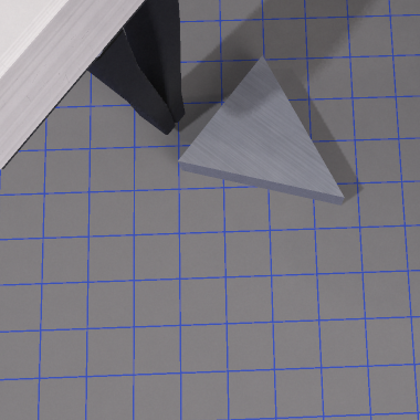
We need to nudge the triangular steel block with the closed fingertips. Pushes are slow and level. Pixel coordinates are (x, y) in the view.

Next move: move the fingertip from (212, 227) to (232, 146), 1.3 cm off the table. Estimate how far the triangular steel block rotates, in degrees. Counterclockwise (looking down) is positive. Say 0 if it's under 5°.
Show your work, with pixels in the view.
In the view, it goes mostly up.
The center of mass is at (261, 142).
The push's line passes left of the center of mass.
Pushing up, left of the center of mass, turns it clockwise.
Answer: -28
